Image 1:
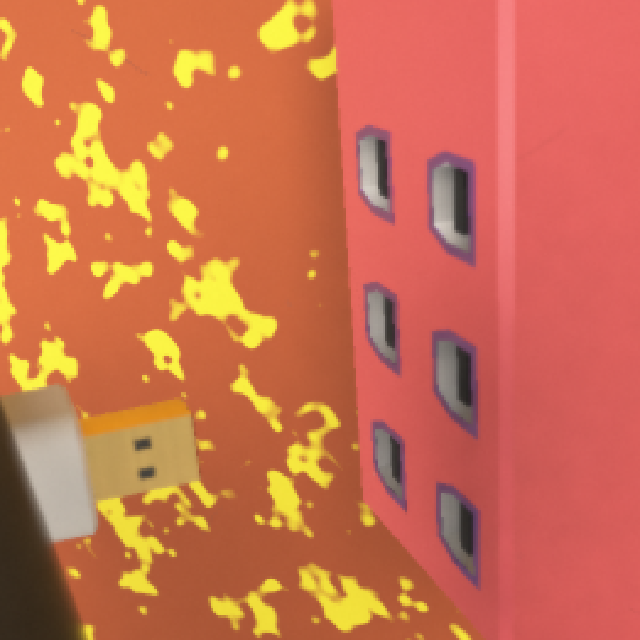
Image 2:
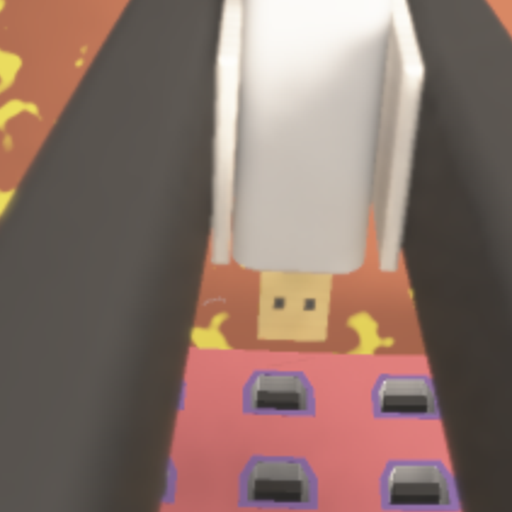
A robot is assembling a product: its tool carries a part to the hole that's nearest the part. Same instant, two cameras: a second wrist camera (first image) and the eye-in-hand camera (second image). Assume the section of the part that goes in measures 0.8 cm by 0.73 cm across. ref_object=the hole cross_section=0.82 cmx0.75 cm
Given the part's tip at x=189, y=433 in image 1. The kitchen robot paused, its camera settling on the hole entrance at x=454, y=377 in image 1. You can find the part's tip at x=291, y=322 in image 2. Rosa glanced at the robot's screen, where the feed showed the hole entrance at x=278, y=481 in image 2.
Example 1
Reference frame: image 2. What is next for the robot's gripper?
It's lined up and straight, so guide it straight in.
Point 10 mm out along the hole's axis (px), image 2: x=282, y=430
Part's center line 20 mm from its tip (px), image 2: x=302, y=183
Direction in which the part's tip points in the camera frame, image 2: [-0.05, 0.91, 0.41]
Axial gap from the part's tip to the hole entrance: 28.4 mm
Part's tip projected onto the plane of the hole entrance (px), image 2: x=278, y=481
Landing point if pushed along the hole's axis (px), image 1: x=454, y=377
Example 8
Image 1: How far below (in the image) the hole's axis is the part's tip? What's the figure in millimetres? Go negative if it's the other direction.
0.0
